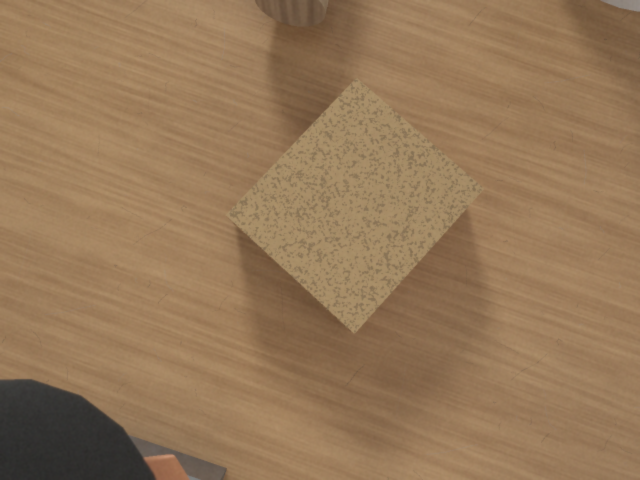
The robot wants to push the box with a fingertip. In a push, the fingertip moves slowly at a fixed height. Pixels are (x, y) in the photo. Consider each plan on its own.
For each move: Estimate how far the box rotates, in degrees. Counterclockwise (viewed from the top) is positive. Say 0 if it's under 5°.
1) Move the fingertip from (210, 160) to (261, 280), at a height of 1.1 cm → 33
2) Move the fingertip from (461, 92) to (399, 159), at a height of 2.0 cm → 0
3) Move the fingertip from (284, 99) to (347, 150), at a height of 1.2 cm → -20
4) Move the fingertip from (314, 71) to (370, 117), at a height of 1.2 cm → -17
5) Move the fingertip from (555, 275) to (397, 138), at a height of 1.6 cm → 40
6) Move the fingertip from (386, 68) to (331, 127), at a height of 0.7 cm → 21
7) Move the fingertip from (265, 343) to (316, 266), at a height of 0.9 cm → 0
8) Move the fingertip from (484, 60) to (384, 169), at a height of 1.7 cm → 0
